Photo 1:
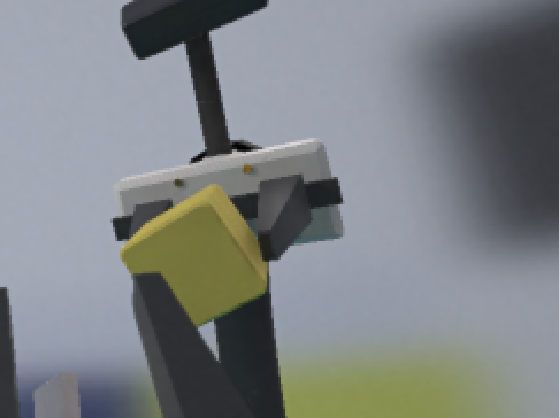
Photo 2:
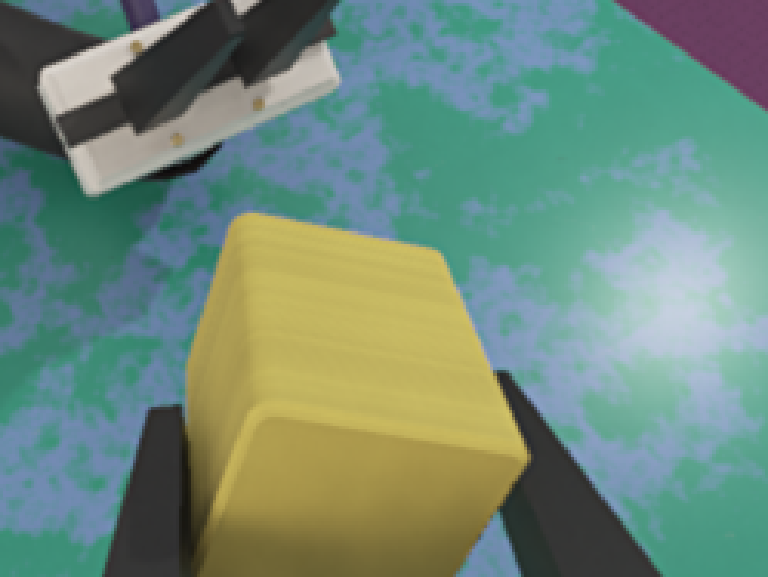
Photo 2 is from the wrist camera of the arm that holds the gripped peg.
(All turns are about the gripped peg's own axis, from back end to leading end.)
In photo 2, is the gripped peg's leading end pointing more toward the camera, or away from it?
Away
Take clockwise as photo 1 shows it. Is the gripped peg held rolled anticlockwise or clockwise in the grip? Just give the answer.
Anticlockwise
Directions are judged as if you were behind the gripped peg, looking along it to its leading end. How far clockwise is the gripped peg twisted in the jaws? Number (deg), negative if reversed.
21
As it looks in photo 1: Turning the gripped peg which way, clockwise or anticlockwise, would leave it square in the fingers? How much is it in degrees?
Clockwise, 21 deg
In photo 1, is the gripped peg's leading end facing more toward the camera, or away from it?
Toward
